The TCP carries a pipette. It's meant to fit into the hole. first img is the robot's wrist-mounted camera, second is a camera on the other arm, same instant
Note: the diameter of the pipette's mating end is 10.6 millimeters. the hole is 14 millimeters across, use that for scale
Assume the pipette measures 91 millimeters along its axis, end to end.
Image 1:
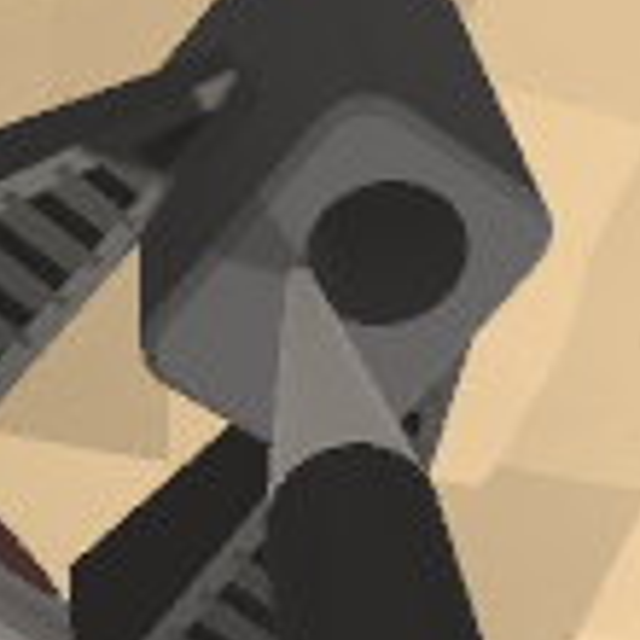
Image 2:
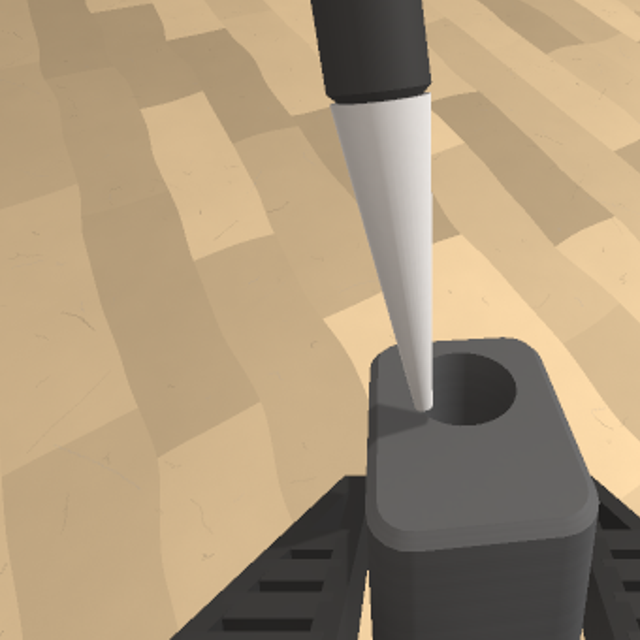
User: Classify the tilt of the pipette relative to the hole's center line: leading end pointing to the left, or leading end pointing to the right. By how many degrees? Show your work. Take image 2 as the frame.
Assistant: Leading end at (423, 405)
30 mm back along its center line: (389, 160)
If it were straight, that would be at (422, 166)
The difference has a component of 35.0 px to the left
At about 9.63 px/mm, that's 35.0 / 9.63 = 3.6 mm
Its back end leans asin(3.6 / 30) = 7° that way, so its leading end points to the right
So: 7 deg right
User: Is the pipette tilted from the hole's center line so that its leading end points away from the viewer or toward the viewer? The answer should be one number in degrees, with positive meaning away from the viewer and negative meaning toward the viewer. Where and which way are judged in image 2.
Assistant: -6
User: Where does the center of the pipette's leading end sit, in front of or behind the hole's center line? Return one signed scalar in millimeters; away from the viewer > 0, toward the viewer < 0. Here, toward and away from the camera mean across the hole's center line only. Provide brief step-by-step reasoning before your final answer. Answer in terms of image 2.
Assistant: Image 2: leading end at (423, 405), hole at (462, 386)
Image 1: leading end at (300, 279), hole at (386, 254)
Let g be the gap along the axis, d the offset away from image 2's camera, and s the offset to the right in image 2
s ≈ -4.8 mm
In image 2 it looks -2.4 mm out along the axis: 0.77 g + 0.64 d + 0.03 s = -2.4
In image 1 it looks 0.1 mm out along the axis: 0.54 g - 0.44 d + 0.71 s = 0.1
Solving: g = 1.8 mm, d = -5.7 mm
So: -5.7
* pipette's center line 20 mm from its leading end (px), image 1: (324, 392)
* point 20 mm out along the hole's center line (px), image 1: (425, 400)
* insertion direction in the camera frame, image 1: [-0.15, -0.34, 0.93]
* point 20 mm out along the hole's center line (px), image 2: (465, 247)
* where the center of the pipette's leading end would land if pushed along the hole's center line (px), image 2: (423, 418)
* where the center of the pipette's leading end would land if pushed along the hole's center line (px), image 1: (297, 267)
